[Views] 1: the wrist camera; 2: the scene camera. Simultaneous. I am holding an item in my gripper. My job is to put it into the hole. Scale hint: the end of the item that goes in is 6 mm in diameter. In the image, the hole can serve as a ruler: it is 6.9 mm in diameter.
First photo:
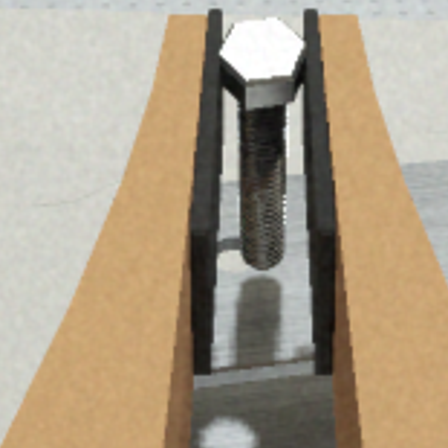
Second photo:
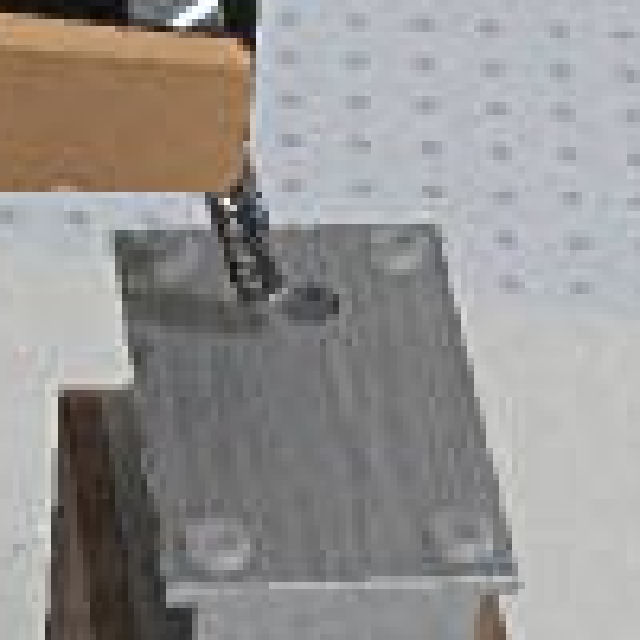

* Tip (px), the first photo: (262, 251)
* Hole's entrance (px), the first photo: (235, 253)
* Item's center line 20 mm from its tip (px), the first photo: (262, 154)
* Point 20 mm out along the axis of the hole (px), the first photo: (236, 124)
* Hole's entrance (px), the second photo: (307, 303)
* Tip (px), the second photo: (262, 288)
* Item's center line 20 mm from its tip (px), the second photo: (215, 140)
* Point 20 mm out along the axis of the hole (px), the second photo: (321, 157)
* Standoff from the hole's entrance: 5 mm
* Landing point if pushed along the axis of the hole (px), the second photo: (259, 321)
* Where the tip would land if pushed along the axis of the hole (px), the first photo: (261, 280)
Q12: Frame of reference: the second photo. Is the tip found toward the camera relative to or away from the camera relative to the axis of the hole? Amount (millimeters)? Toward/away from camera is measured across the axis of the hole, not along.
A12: 4 mm toward
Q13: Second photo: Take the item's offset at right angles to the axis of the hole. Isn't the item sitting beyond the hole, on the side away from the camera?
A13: No
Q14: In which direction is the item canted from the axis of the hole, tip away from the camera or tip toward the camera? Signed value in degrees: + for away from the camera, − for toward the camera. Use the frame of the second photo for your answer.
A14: -1
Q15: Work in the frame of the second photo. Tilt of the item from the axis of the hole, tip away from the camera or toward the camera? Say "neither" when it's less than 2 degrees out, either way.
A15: neither
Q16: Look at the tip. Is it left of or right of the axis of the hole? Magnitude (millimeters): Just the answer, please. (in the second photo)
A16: 5 mm left
